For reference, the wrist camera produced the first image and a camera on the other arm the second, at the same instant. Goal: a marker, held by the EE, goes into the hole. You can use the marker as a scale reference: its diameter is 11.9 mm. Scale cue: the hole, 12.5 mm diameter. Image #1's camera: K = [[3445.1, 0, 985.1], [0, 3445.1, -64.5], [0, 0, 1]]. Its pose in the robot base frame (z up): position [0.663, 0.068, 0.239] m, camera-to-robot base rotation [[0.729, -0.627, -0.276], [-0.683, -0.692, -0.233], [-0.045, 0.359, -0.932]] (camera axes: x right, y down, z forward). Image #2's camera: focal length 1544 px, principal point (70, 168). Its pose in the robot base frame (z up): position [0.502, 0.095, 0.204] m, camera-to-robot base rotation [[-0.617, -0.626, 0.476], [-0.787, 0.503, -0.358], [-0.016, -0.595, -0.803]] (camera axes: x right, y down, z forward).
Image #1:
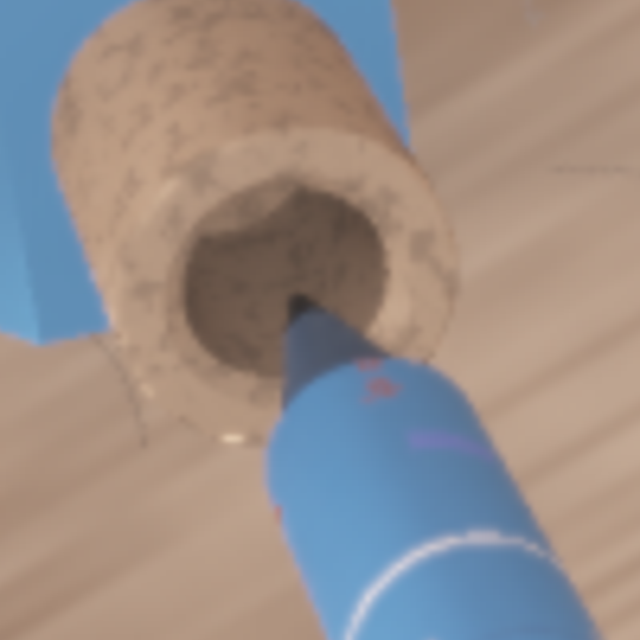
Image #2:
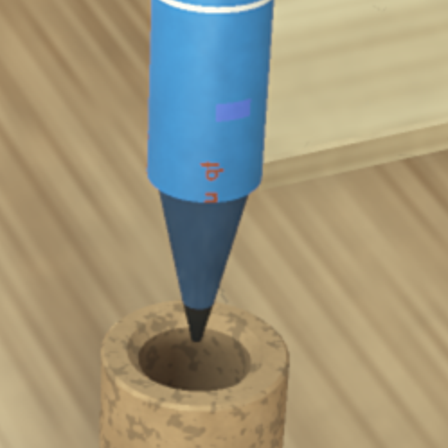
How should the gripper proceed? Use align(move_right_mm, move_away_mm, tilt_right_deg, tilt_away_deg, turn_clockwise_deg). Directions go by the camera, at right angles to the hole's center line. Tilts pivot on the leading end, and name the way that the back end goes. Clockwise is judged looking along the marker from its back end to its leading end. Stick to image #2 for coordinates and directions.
align(-0.1, -0.2, 0, 0, 0)
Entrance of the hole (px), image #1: (290, 291)
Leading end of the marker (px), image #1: (297, 301)
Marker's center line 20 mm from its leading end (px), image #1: (370, 450)
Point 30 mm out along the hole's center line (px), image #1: (403, 520)
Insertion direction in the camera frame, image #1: [-0.37, -0.31, 0.88]
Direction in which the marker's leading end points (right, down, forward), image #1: [-0.37, -0.31, 0.87]
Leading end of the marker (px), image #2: (196, 339)
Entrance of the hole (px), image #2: (195, 350)
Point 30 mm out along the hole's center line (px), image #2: (205, 107)
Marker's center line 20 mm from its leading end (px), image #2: (204, 181)
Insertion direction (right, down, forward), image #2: [0.00, 0.88, 0.48]
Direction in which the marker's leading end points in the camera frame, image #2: [0.00, 0.87, 0.48]
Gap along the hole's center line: 1.4 mm
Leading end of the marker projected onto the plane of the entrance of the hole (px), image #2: (196, 349)
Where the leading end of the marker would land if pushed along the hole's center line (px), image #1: (293, 292)
